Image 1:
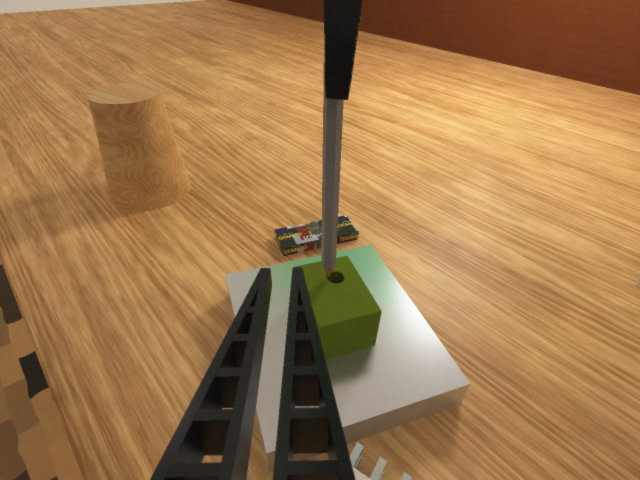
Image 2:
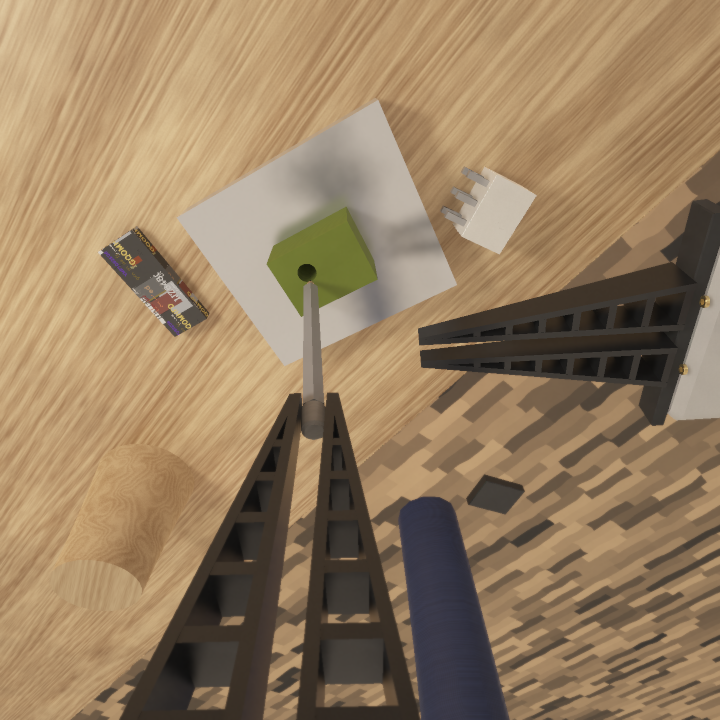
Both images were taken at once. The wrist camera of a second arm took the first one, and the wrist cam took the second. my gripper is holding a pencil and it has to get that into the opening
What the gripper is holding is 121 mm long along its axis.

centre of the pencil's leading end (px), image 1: [328, 278]
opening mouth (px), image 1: [335, 277]
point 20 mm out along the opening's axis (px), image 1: [337, 251]
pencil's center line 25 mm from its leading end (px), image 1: [329, 246]
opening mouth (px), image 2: [307, 272]
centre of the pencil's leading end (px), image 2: [310, 280]
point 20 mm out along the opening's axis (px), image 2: [304, 287]
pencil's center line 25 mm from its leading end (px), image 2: [310, 301]
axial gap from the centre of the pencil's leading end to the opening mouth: 0.0 cm
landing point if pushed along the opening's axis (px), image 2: [310, 280]
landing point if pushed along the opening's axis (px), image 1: [328, 278]

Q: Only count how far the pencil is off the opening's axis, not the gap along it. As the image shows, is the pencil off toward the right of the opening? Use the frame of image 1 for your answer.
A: No

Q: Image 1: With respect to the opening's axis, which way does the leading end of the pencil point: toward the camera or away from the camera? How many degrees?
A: away, 3°

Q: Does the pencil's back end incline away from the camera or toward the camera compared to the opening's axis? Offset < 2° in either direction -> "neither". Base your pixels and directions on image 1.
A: toward

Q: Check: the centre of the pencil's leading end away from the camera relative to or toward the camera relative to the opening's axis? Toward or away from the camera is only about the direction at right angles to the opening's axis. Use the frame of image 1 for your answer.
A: toward
